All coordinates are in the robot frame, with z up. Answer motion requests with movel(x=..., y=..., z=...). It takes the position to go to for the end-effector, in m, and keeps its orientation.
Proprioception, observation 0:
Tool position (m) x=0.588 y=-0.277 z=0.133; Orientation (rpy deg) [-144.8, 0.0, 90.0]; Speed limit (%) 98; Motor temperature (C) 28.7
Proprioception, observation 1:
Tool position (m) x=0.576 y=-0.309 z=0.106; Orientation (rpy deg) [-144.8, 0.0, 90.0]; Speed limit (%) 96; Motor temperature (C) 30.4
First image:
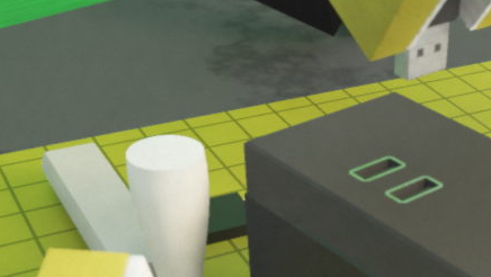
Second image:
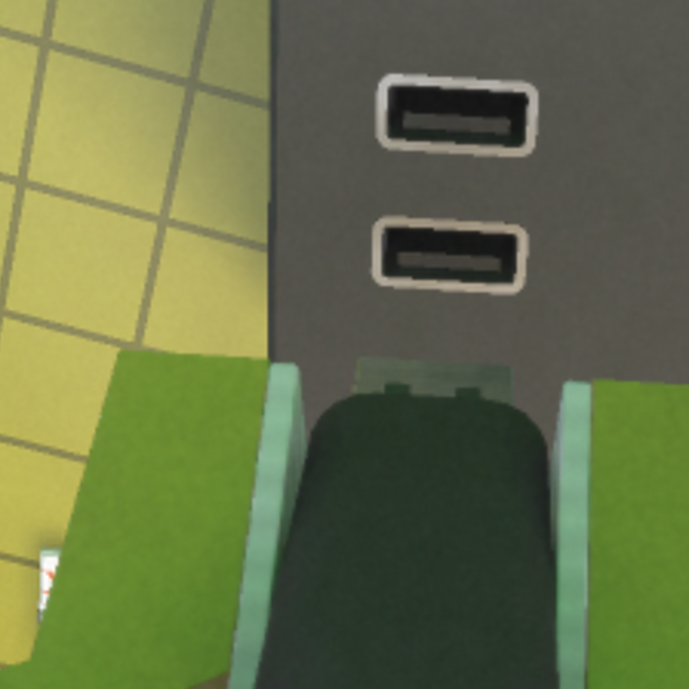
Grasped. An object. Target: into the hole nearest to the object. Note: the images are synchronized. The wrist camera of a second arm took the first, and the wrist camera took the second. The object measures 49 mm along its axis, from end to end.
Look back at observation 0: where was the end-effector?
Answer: x=0.588 y=-0.277 z=0.133

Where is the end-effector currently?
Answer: x=0.576 y=-0.309 z=0.106
